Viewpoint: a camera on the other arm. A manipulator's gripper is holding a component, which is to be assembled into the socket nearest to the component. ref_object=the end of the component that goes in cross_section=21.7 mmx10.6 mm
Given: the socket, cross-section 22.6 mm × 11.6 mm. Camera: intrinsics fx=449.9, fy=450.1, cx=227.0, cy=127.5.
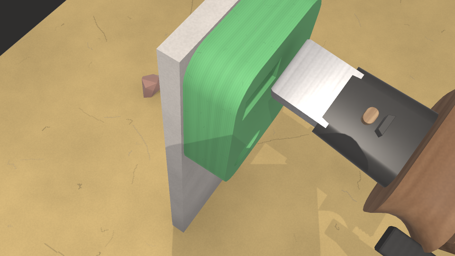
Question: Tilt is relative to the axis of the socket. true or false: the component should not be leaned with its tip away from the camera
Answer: false
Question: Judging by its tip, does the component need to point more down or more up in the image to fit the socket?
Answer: down
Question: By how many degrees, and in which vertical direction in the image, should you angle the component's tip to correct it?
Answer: 5° down
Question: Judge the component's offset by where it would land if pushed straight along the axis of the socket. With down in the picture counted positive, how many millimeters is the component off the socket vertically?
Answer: -11 mm
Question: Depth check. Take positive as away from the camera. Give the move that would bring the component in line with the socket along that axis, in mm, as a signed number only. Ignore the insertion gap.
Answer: -6
